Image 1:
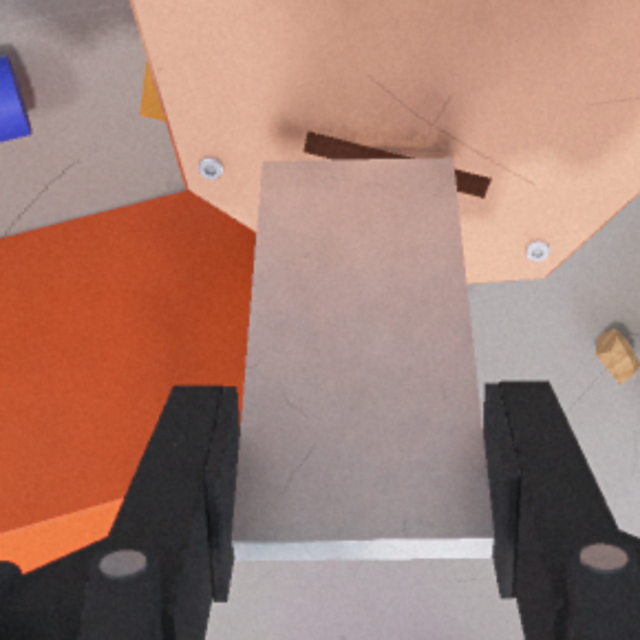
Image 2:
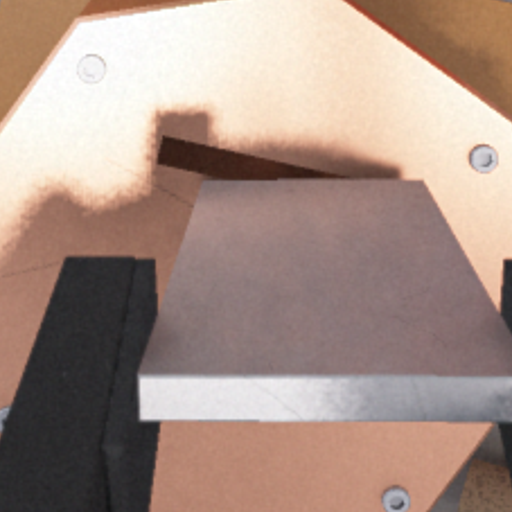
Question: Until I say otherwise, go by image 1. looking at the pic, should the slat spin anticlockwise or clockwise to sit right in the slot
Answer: clockwise
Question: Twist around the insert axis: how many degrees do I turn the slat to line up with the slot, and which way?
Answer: 14°, clockwise
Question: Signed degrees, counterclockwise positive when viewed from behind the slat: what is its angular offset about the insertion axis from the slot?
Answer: +14
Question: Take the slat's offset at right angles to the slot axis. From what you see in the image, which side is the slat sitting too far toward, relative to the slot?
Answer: The left
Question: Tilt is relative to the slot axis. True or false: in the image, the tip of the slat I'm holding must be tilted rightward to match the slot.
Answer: True
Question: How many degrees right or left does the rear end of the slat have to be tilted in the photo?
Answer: 6° left.
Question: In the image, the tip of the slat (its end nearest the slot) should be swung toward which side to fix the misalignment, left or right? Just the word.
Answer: right
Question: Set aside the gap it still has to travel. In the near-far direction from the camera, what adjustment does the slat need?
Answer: Move it farther from the camera.
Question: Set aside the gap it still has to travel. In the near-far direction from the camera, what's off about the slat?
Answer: It's too near the camera.
